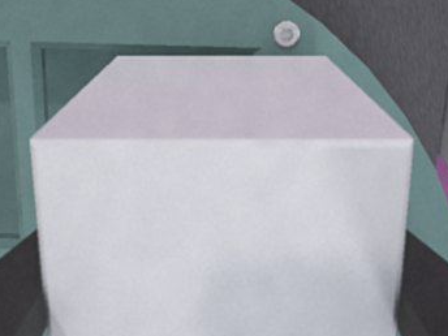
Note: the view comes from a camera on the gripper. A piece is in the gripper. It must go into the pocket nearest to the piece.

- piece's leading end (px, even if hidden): (221, 152)
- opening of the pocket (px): (146, 153)
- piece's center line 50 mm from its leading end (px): (221, 254)
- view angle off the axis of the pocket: 22°
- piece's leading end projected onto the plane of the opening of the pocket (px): (221, 151)
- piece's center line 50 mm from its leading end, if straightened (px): (221, 254)
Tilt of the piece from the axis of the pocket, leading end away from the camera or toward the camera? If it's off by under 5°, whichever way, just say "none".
none
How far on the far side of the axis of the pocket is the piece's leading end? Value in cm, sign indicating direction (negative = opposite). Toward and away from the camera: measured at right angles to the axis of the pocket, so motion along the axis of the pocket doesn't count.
-0.5
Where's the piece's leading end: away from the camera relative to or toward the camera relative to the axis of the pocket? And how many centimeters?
toward, 0.5 cm
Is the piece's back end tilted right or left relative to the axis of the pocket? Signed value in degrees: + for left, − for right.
0
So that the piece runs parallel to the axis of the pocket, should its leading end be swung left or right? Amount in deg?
0°
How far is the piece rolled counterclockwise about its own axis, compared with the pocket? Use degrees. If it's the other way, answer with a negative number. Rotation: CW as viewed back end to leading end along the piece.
+2
